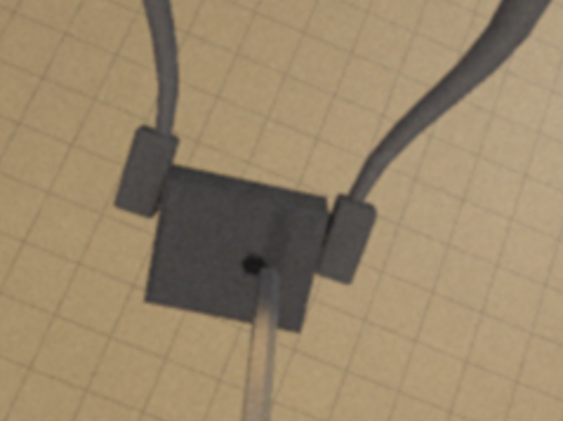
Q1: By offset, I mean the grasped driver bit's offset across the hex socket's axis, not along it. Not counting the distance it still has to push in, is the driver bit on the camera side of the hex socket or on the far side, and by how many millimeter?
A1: On the far side, 1.6 mm.
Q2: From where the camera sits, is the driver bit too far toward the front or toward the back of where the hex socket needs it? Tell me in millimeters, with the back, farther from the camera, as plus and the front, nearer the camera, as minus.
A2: +1.6 mm
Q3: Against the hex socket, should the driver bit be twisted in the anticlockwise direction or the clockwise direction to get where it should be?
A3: clockwise
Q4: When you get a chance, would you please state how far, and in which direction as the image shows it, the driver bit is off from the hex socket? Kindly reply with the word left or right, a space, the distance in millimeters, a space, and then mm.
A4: right 3.4 mm
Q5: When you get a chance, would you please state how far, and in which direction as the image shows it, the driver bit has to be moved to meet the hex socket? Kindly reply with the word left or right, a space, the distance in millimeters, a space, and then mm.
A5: left 3.4 mm
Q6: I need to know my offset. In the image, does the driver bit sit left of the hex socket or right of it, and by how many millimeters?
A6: Right of it, 3.4 mm
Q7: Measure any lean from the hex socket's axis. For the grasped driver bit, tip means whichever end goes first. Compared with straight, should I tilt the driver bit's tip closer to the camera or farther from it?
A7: Farther from the camera.
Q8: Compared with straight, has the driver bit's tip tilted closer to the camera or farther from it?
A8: Closer to the camera.
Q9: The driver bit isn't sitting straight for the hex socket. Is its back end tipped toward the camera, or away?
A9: Away
